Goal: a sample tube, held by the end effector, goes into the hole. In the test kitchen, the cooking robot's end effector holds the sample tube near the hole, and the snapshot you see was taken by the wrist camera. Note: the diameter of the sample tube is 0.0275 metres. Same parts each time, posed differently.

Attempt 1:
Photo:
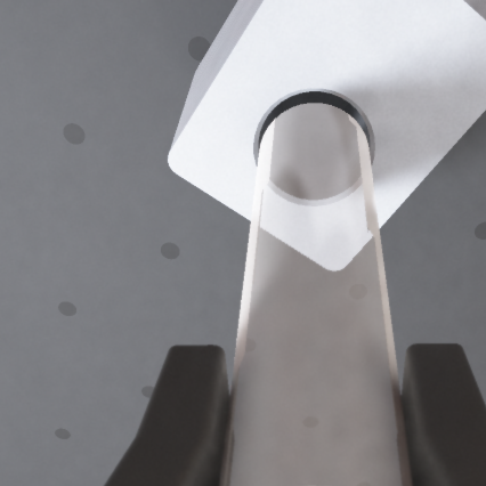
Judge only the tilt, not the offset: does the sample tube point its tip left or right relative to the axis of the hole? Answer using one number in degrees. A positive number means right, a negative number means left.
0
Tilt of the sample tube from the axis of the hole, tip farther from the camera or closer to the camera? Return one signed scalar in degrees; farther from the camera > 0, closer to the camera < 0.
0
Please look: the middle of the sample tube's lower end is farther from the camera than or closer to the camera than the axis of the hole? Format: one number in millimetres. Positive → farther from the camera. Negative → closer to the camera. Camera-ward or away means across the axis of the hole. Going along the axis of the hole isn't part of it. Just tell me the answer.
0

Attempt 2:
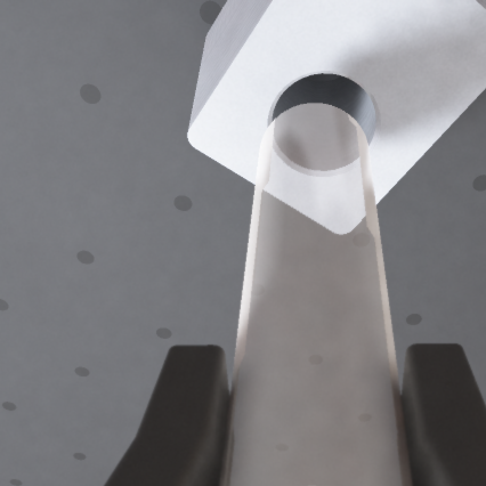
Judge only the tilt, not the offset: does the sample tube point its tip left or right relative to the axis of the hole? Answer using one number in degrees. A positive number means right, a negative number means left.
0
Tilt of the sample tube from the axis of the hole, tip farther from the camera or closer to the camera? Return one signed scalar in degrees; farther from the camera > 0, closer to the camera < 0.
7
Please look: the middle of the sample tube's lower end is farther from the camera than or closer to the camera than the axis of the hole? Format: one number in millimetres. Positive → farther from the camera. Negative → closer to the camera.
-4
